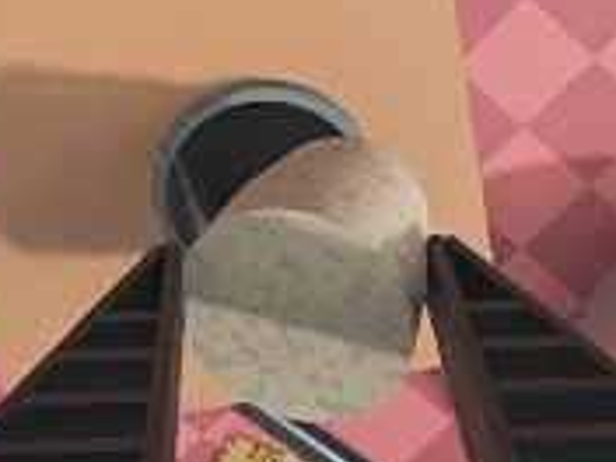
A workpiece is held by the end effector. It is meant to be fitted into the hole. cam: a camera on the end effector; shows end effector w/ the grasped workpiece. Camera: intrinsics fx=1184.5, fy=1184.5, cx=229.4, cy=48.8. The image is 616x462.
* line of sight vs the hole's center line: 26 deg

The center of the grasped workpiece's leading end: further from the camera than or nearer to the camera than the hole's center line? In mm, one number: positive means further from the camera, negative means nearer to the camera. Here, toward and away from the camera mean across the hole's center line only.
2.2
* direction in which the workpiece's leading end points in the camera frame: [0.33, -0.35, 0.88]
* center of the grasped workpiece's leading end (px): [347, 210]

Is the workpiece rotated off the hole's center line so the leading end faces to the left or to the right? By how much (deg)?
right, 20 deg
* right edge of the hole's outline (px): [363, 176]
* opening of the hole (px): [264, 193]
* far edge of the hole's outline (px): [280, 279]
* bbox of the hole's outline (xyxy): [165, 101, 364, 281]
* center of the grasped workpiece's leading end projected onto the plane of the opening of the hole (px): [343, 193]
